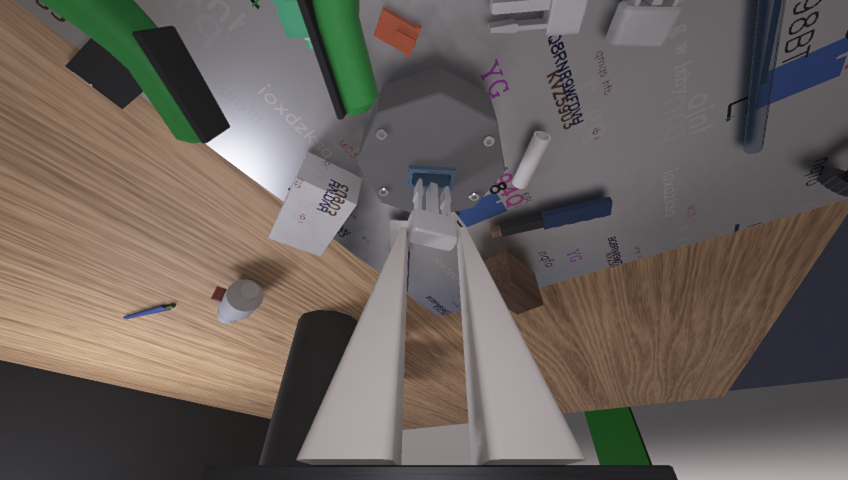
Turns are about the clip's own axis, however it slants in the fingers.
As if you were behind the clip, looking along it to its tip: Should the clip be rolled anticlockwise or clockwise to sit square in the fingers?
anticlockwise

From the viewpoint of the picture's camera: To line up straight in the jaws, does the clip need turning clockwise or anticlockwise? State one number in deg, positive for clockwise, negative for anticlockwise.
-19.4

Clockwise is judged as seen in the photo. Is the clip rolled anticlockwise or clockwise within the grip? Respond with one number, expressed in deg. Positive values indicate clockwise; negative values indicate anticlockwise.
+19.4
